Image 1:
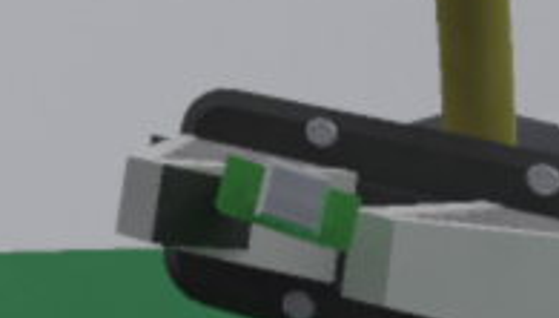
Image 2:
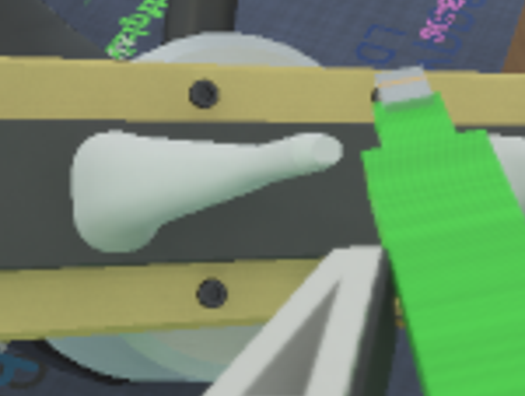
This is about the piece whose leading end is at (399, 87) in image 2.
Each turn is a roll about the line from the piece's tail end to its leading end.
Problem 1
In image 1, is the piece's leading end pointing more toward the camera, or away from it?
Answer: Toward

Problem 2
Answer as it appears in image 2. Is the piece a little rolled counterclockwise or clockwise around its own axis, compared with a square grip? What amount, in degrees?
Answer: Counterclockwise, 4.9°

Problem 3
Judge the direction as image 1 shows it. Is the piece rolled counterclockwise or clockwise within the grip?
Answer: Clockwise
